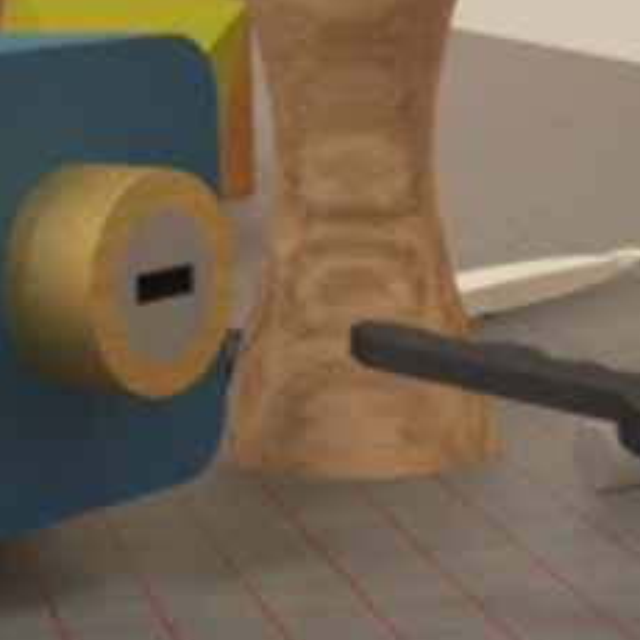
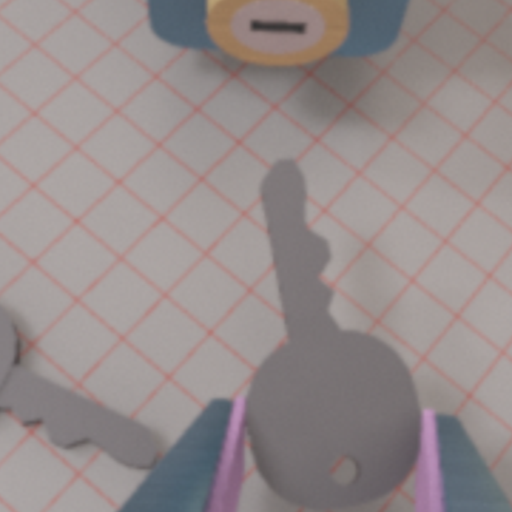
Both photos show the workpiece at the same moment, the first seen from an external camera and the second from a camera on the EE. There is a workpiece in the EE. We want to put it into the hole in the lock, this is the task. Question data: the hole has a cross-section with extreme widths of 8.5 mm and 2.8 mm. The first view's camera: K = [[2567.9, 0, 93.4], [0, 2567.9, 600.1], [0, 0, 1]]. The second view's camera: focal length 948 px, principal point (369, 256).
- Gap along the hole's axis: 21.3 mm
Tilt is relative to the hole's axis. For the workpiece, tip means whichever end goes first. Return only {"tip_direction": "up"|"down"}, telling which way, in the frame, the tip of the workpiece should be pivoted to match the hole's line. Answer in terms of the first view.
{"tip_direction": "down"}
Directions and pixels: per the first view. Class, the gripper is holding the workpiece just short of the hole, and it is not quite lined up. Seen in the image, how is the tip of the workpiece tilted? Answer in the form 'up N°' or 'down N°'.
up 6°
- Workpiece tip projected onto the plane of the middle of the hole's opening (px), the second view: (282, 39)
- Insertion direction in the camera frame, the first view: [-0.75, -0.15, 0.65]
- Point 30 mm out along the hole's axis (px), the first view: (431, 308)
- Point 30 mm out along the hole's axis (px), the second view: (280, 206)
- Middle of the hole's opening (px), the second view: (278, 26)
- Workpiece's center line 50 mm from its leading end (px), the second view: (350, 505)
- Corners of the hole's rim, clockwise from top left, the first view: (135, 275), (193, 262), (194, 292), (136, 305)
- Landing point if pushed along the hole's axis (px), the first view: (172, 317)
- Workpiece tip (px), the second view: (284, 161)
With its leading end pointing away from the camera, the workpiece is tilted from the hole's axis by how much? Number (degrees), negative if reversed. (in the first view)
-12
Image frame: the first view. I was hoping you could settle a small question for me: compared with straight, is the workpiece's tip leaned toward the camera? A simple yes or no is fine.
Yes
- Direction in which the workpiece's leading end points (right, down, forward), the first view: [-0.85, -0.24, 0.46]
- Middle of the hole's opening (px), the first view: (165, 284)
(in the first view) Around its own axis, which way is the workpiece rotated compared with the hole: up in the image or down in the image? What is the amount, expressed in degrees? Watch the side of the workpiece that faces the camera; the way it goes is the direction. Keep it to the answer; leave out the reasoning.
Down, 1 degree
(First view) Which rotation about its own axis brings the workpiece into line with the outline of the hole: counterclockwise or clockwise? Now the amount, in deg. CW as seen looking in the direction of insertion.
Clockwise, 1 degree
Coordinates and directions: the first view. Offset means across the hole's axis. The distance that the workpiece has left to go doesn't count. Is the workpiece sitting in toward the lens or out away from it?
out
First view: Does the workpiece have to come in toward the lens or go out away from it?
in
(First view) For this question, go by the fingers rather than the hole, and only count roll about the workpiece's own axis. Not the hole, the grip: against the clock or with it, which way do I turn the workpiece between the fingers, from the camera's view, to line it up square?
against
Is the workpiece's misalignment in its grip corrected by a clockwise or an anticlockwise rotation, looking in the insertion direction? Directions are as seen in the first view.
Anticlockwise
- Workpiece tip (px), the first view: (355, 336)
